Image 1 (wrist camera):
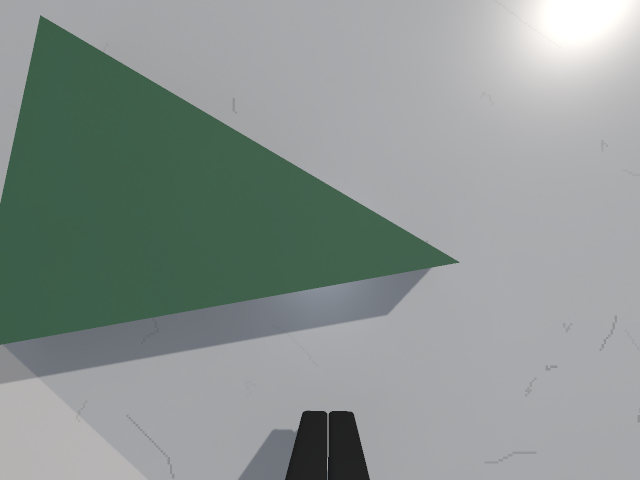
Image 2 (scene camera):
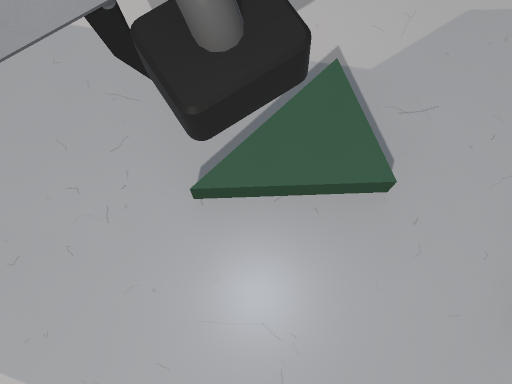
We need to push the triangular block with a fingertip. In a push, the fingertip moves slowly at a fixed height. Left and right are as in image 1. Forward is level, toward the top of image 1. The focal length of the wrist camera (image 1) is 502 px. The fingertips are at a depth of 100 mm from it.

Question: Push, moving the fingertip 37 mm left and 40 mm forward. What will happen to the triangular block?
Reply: It slides, and turns clockwise by about 10° (seen from above).
